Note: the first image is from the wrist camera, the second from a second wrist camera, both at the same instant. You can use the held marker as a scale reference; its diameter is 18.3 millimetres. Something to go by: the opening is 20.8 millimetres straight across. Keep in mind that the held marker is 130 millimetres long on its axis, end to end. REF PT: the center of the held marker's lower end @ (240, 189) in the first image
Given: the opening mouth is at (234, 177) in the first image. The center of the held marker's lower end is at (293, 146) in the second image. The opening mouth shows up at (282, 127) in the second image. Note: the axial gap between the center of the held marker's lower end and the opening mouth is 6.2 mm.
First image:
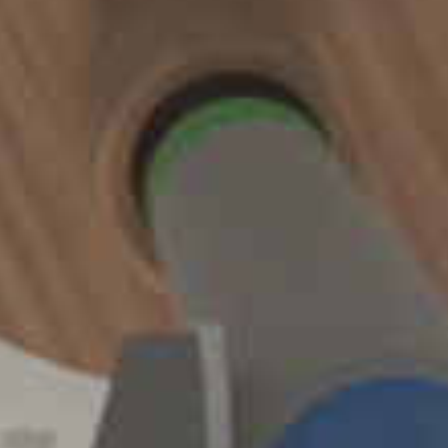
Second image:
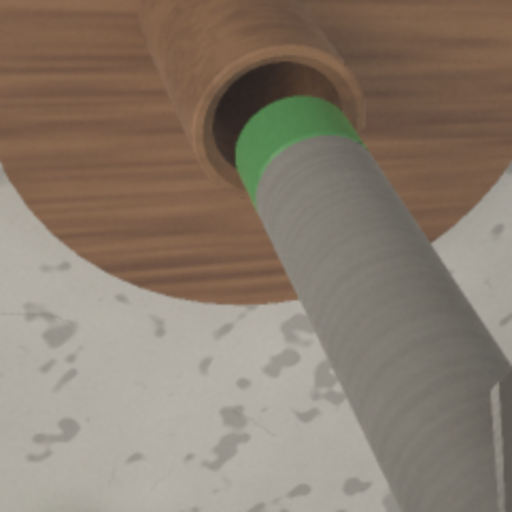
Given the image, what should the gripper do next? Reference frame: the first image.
It's lined up and straight, so push it straight in.
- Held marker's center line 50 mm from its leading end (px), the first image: (308, 331)
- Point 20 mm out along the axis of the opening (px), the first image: (255, 222)
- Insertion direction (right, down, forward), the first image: [0.03, -0.20, 0.98]
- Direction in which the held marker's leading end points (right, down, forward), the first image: [0.03, -0.20, 0.98]
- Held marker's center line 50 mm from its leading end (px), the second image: (410, 351)
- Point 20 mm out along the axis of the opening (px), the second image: (320, 193)
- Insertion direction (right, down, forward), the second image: [-0.41, -0.54, 0.74]
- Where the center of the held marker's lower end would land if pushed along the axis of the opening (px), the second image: (282, 127)
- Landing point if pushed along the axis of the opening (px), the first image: (234, 176)

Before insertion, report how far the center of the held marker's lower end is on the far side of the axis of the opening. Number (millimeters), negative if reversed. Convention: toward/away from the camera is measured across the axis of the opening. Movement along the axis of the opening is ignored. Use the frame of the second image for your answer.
0
